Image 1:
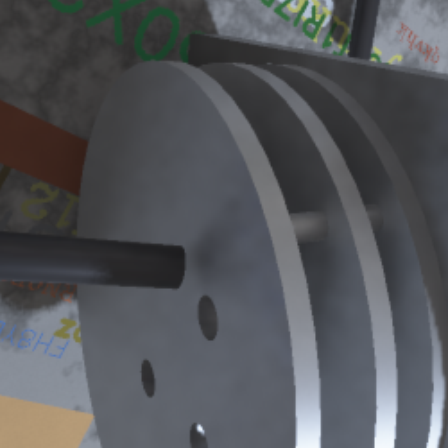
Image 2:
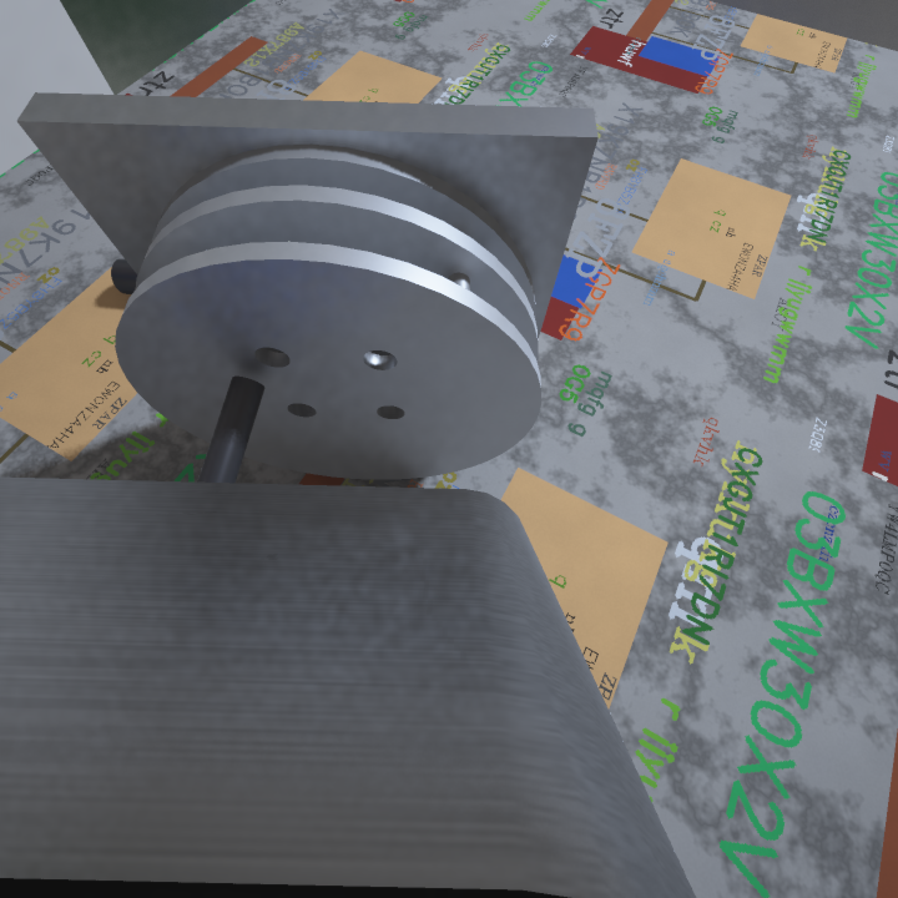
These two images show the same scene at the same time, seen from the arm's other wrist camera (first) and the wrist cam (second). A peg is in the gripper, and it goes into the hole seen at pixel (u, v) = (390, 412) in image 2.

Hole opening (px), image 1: [147, 378]
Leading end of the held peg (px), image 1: [178, 267]
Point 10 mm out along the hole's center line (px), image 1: [100, 390]
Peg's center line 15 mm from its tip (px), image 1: [91, 261]
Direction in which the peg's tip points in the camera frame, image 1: [0.88, 0.16, 0.46]
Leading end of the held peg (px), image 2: [248, 383]
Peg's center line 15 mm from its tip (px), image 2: [229, 442]
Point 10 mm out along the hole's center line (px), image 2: [388, 445]
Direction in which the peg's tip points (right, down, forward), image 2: [0.18, -0.95, 0.26]
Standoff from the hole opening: 3.0 mm
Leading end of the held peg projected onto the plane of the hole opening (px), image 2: [251, 372]
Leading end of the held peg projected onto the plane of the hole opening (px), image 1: [194, 264]
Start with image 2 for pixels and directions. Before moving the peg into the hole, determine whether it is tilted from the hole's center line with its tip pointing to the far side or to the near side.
Near side
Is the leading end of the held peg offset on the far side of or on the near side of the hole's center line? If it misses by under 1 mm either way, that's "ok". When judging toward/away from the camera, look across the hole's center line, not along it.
Near side
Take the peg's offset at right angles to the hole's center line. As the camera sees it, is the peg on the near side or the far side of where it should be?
the near side
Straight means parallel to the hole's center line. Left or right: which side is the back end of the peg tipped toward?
Left
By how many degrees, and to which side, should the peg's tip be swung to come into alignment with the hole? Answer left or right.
6 degrees, left
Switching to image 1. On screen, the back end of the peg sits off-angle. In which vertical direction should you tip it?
Down
